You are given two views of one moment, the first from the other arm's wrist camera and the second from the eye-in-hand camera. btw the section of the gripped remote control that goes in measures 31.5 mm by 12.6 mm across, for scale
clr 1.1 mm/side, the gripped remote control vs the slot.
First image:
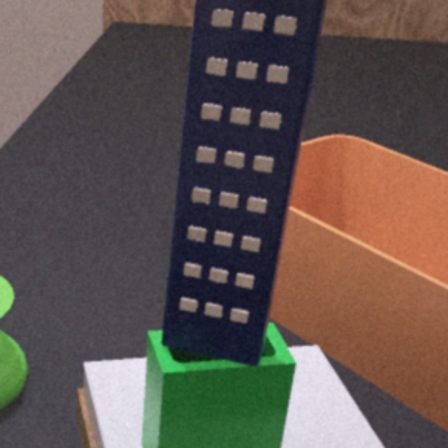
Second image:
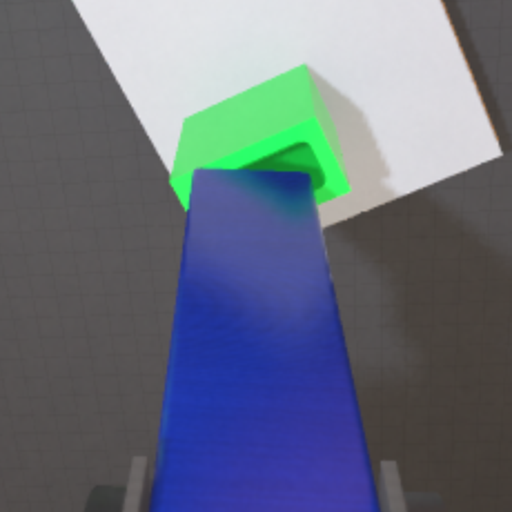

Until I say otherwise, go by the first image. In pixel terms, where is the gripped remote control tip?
[212, 346]

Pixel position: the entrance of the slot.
[220, 346]

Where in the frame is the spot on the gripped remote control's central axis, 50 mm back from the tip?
[232, 201]

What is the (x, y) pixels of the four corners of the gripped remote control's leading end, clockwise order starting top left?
[170, 326], [265, 347], [257, 367], [159, 345]

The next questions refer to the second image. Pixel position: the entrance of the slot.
[260, 186]

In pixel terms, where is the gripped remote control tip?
[250, 191]

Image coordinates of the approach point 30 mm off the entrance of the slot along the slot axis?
[260, 240]

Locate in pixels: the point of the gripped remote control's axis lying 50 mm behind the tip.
[254, 290]

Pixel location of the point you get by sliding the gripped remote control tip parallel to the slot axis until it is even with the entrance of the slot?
[250, 190]

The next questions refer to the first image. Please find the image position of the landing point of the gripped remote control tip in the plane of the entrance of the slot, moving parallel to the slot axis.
[212, 347]

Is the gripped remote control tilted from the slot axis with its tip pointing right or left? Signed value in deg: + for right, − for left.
-1

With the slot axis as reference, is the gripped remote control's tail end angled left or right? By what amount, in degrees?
right, 1°

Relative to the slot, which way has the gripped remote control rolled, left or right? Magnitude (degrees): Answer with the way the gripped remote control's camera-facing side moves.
left, 29°

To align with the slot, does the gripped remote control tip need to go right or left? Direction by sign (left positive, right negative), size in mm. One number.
-3

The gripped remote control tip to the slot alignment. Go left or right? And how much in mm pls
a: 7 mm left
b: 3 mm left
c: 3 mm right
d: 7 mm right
c

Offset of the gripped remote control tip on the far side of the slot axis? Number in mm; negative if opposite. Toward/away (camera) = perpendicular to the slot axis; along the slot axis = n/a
-1
